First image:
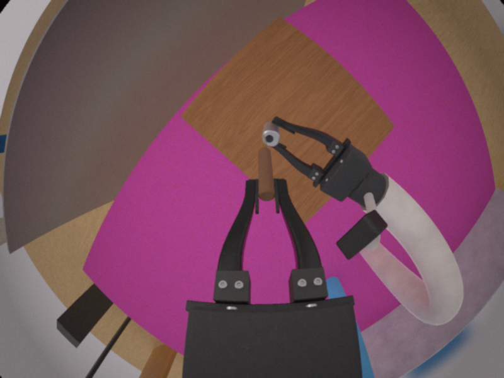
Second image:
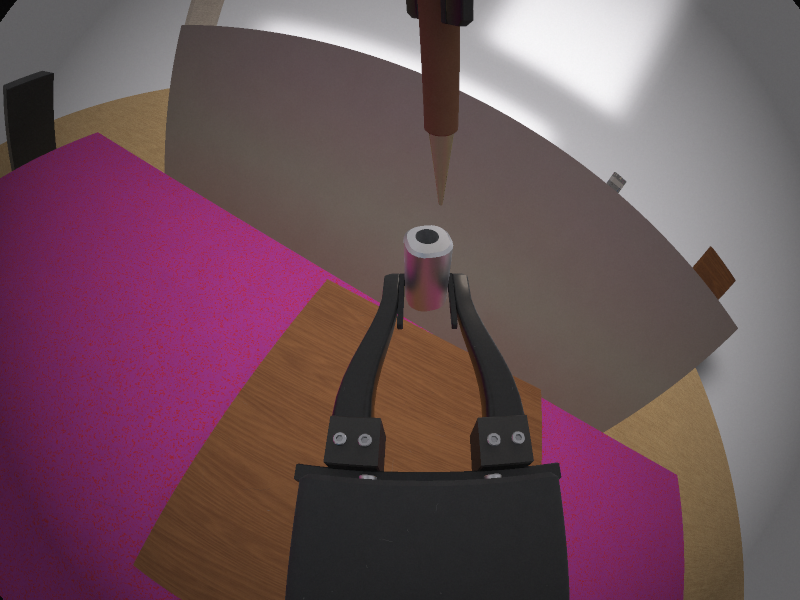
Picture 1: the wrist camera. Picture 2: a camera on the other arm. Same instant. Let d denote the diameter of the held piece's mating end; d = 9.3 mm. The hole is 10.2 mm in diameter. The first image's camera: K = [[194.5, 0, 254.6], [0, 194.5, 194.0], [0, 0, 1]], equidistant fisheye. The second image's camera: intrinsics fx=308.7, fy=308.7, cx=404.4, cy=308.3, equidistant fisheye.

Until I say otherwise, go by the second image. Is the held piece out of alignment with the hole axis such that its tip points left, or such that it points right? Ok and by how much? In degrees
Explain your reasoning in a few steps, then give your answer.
Tip at x=440, y=203
50 mm back along its center line: x=441, y=94
If it were straight, that would be at x=447, y=90
The difference has a component of 6.1 px left
At about 2.97 px/mm, that's 6.1 / 2.97 = 2.1 mm
Its back end leans asin(2.1 / 50) = 2° that way, so its tip points right
Final answer: right, 2 degrees
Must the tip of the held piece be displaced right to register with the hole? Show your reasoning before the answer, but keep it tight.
Tip at x=440, y=203, hole at x=427, y=236
Gap along the axis ≈ 10.6 mm
Pushed straight in, it lands at x=439, y=223
Its miss has a component of 11.2 px right
Scale that way ≈ 2.27 px/mm
Offset = 11.2 / 2.27 = 4.9 mm
Final answer: no
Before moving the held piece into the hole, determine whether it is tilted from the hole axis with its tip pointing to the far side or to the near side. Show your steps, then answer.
If it were straight, the held piece would be seen about 57° from end-on
It's seen about 49° from end-on
Its back end leans 57 - 49 = 8° to the near side, so its tip points to the far side
Final answer: far side
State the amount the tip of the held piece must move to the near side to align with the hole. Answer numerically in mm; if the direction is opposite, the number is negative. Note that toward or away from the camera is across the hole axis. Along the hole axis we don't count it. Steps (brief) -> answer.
The second image: tip at x=440, y=203, hole at x=427, y=236
The first image: tip at x=263, y=134, hole at x=269, y=138
Let g be the gap along the axis, d the offset away from the second image's camera, and s the offset to the right in the second image
s ≈ 4.9 mm
In the second image it looks 14.5 mm out along the axis: 0.77 g + 0.64 d - 0.02 s = 14.5
In the first image it looks -6.9 mm across the axis (right is positive): -0.91 d + 0.42 s = -6.9
Solving: g = 10.8 mm, d = 9.8 mm
Final answer: 9.8
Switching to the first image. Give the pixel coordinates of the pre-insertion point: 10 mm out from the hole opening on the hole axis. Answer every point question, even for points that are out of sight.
x=269, y=142
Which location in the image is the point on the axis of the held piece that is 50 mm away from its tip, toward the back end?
x=264, y=160
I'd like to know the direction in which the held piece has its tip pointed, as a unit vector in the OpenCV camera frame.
[0.01, -0.71, 0.71]
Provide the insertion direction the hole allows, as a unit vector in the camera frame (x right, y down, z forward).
[0.10, -0.63, 0.77]
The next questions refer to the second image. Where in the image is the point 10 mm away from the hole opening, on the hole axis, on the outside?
x=427, y=217
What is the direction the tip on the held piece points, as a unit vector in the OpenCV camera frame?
[0.07, 0.50, 0.86]
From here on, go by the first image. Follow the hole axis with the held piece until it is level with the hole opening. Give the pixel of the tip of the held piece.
x=264, y=131
